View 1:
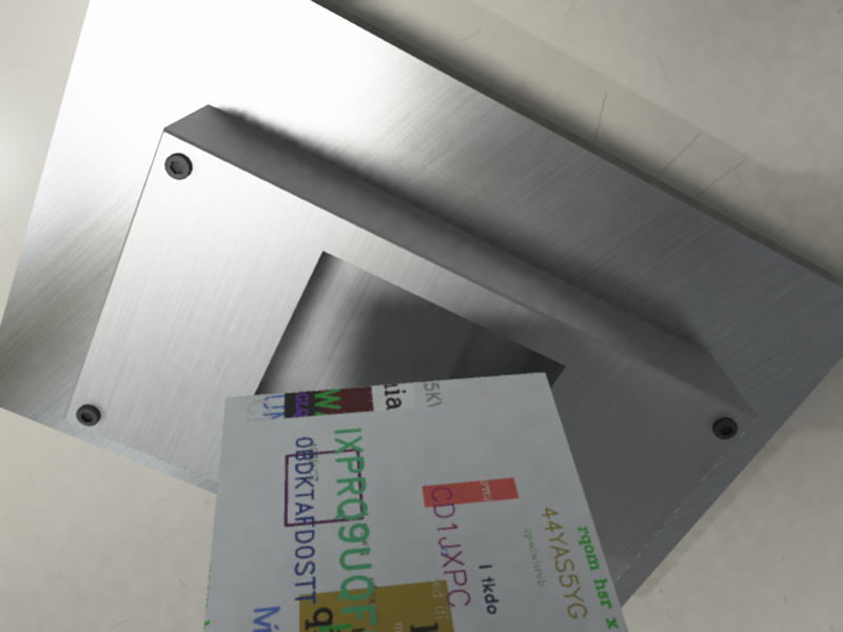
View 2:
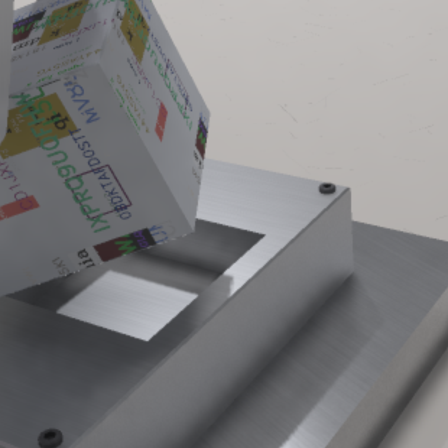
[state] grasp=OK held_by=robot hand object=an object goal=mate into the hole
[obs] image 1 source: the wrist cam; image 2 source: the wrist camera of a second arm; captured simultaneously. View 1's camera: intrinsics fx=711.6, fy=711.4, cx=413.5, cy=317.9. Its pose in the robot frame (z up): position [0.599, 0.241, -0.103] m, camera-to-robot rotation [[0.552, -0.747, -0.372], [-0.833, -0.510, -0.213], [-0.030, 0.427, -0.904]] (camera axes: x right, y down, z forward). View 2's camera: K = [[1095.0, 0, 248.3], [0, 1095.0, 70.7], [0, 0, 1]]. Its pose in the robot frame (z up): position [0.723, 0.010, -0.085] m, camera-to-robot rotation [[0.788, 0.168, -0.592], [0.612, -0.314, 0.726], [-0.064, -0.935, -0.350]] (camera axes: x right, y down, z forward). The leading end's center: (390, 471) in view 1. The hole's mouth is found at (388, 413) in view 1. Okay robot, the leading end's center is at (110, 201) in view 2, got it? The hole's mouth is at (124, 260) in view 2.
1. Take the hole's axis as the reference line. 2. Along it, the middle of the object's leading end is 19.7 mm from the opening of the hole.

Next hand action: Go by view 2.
Swing the object's back end 21° right and 3° farther from the camera, pivoting on its leading end. Twist it 27° clockwise, as seen from its back end. Shift the object 2.1 mm right and 1.1 mm farther from the camera. Then guide it straight in.
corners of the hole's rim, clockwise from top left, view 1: (322, 250), (566, 366), (442, 545), (224, 456)
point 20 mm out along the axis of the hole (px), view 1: (382, 465)
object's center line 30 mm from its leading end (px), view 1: (404, 614)
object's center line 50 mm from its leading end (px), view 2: (22, 55)
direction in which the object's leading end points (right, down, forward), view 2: [0.40, 0.81, 0.43]
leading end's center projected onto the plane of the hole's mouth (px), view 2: (117, 263)
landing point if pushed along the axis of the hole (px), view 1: (395, 419)

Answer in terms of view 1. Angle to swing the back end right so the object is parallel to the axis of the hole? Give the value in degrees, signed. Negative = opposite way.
-10

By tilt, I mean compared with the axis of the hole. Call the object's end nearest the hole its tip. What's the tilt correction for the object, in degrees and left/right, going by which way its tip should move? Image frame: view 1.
10° right
